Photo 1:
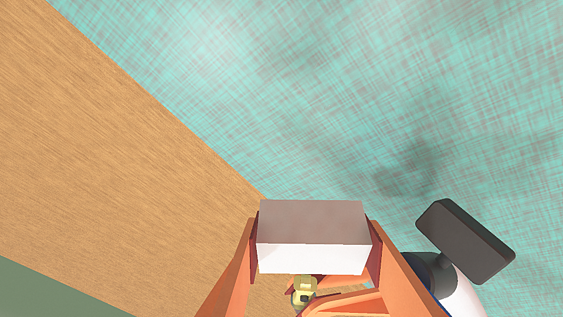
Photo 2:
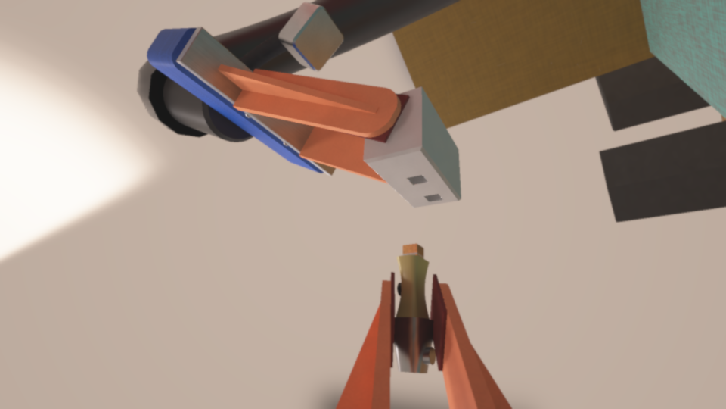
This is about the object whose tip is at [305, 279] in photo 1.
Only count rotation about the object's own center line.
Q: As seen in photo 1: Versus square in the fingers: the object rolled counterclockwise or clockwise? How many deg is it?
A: clockwise, 31°
